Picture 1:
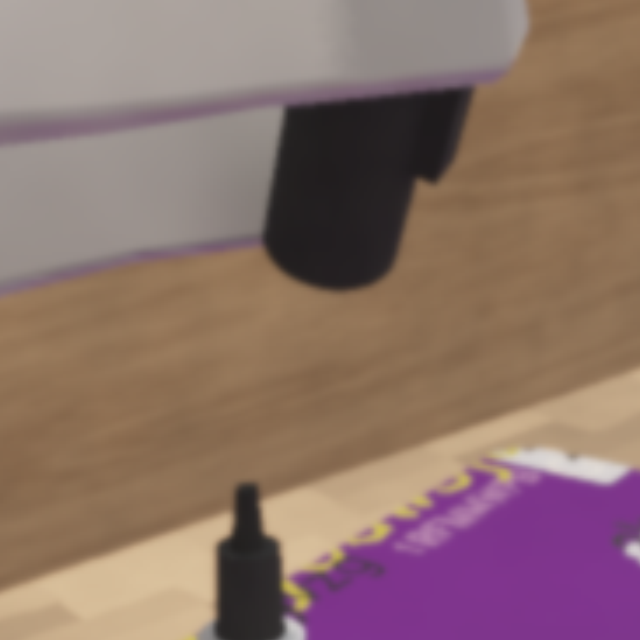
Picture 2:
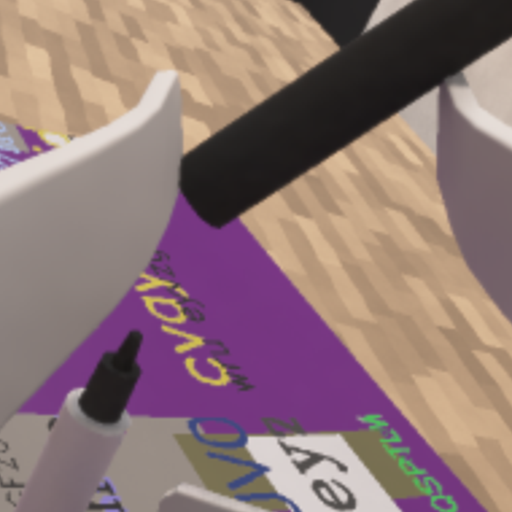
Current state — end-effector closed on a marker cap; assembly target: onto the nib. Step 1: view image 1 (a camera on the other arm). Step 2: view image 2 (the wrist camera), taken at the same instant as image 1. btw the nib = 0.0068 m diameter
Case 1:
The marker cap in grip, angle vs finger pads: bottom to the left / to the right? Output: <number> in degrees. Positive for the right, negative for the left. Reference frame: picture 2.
-55
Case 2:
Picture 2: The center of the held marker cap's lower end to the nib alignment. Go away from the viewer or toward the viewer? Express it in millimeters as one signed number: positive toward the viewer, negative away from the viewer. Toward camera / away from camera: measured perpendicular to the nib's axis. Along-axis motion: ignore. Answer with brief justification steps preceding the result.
Picture 2: bottom at (197, 194), nib at (136, 334)
Picture 1: bottom at (329, 245), nib at (246, 486)
Let g be the gap along the axis, d the offset away from picture 2's camera, and s the offset to the right in picture 2
s ≈ -1.2 mm
In picture 2 it looks 21.4 mm out along the axis: 0.86 g + 0.51 d = 21.4
In picture 1 it looks 7.4 mm across the axis (right is positive): 0.97 d + 0.23 s = 7.4
Solving: g = 20.2 mm, d = 7.9 mm
Answer: 7.9
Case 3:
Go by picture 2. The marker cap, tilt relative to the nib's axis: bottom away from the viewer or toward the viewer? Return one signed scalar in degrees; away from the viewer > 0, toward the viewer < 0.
-2
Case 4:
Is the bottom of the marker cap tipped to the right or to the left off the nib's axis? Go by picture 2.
Left
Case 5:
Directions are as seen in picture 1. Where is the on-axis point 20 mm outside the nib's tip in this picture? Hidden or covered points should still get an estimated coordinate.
(242, 260)
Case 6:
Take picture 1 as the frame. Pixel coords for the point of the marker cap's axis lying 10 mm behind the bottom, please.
(351, 146)
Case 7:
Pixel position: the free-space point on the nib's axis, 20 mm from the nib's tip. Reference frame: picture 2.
(194, 219)
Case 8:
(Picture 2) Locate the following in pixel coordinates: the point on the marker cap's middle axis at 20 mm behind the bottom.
(313, 117)
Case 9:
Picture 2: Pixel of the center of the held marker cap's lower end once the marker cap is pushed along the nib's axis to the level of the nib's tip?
(141, 306)
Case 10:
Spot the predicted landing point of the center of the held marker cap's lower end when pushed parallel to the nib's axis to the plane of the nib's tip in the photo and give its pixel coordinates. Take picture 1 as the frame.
(328, 471)
